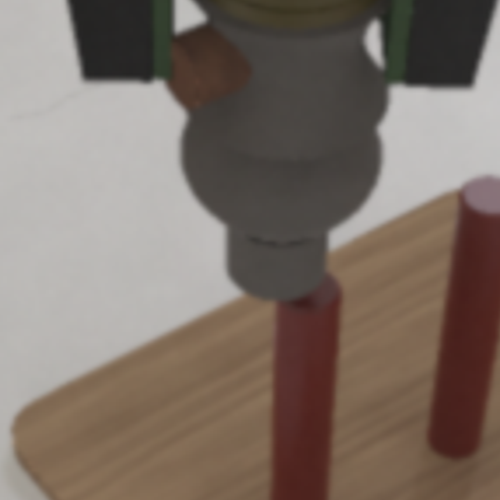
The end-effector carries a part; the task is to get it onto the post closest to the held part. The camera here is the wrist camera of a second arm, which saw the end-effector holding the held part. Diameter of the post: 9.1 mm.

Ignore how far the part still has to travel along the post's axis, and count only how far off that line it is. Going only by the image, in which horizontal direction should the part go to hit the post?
Rightward
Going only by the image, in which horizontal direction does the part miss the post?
Leftward
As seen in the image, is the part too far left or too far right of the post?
Too far left
